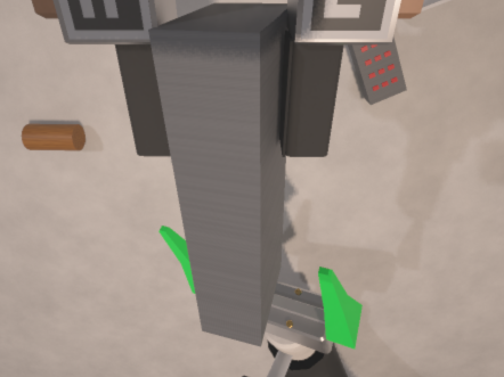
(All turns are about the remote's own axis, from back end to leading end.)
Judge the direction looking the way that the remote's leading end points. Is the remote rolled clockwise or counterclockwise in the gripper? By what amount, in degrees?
15.3° clockwise
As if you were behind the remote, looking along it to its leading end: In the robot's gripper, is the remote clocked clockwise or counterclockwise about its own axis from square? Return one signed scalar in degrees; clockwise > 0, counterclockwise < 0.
15.3
